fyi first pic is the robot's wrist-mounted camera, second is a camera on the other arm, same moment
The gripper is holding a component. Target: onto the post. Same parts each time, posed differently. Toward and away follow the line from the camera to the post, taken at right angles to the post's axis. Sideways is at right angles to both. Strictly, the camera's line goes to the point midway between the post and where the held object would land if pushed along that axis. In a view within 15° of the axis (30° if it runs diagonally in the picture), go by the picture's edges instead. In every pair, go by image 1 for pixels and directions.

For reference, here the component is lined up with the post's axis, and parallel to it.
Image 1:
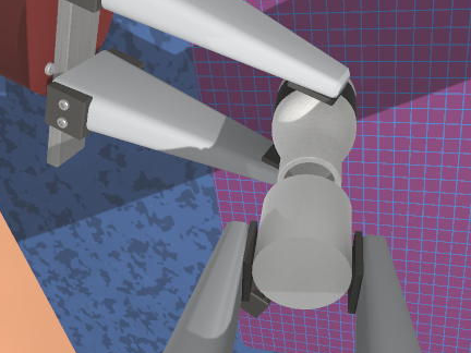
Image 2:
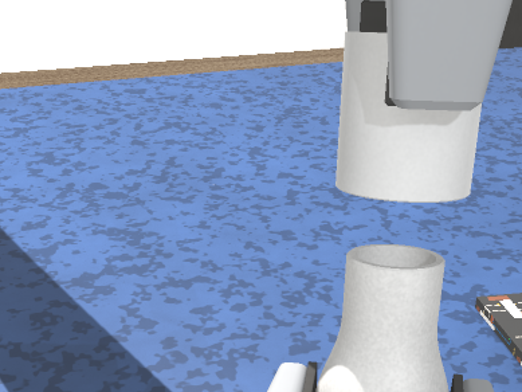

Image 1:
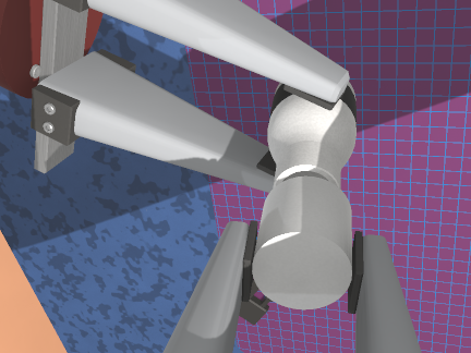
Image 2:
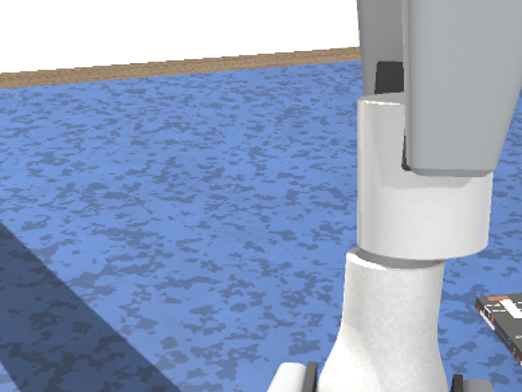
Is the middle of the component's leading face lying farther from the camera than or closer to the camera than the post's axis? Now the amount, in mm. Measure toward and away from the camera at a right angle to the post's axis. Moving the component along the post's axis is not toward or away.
5 mm farther
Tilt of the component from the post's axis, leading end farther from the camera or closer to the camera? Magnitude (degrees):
4.0 degrees farther
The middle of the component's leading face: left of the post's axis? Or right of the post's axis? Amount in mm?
1 mm right
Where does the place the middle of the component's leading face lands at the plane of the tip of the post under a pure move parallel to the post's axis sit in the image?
[307, 208]

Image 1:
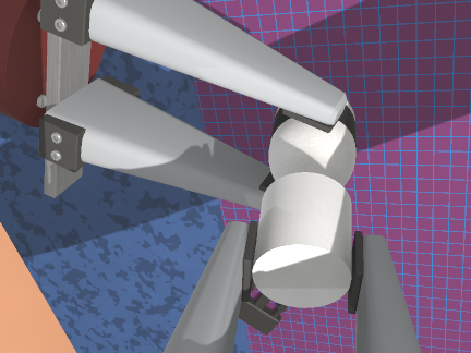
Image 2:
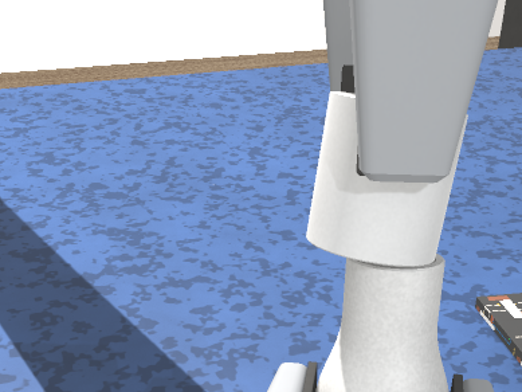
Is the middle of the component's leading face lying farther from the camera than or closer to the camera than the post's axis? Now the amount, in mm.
6 mm closer
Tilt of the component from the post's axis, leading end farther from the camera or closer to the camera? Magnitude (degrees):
6.7 degrees closer
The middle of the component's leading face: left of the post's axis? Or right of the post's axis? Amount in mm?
0 mm
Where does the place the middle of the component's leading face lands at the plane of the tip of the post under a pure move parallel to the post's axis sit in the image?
[306, 201]

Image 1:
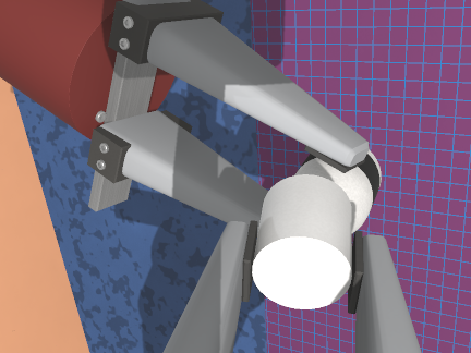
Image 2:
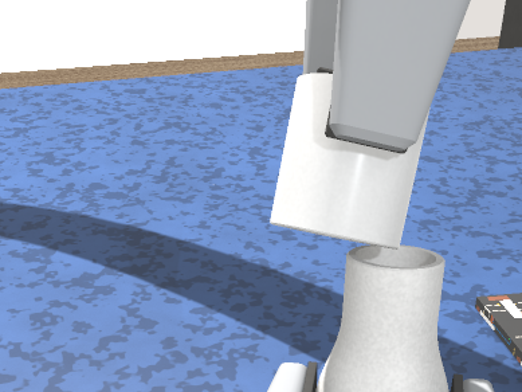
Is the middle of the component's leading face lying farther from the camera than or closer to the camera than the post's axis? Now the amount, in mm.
12 mm closer
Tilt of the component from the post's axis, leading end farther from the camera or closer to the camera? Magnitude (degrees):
5.9 degrees closer
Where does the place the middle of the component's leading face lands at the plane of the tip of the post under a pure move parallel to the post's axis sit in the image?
[310, 205]

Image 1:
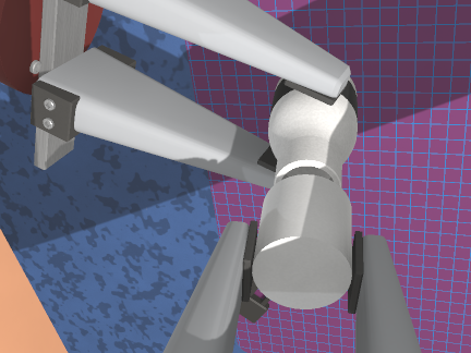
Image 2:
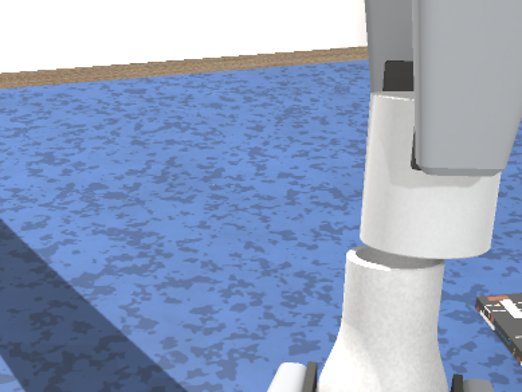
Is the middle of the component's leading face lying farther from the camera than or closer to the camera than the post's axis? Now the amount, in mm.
6 mm farther
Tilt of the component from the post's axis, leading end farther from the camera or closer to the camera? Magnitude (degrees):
0.0 degrees
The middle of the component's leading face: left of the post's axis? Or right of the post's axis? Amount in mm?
0 mm
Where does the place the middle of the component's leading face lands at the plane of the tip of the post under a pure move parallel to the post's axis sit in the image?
[307, 204]
